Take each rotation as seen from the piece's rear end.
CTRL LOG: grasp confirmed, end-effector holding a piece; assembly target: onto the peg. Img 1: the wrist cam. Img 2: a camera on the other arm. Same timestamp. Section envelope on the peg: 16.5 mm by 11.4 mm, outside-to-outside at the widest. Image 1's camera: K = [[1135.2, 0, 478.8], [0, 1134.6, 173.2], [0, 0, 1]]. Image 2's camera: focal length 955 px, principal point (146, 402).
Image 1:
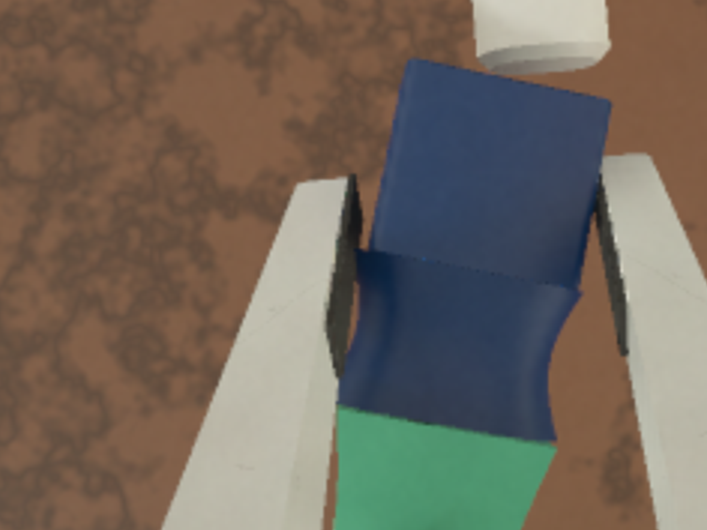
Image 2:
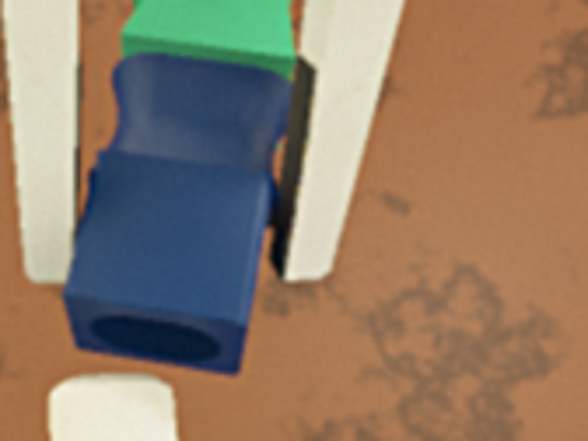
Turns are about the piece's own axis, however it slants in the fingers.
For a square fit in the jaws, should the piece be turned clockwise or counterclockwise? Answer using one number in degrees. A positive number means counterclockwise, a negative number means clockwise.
9.5
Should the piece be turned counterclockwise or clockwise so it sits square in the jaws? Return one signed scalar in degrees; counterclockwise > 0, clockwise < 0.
9.5
